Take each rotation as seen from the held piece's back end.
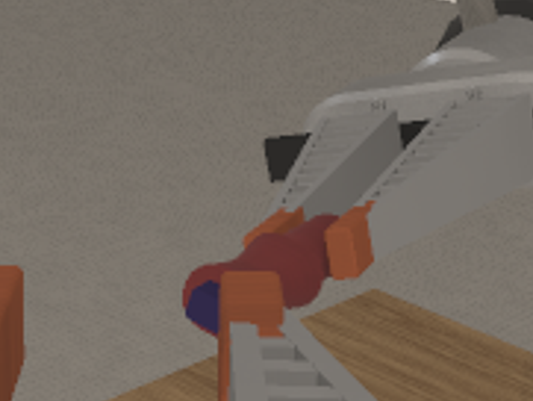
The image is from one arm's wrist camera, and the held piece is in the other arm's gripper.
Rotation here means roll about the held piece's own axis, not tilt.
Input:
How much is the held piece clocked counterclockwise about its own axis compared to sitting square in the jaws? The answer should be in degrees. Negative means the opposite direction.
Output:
30

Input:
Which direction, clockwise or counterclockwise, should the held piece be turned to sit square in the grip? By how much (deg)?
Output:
Clockwise, 30°
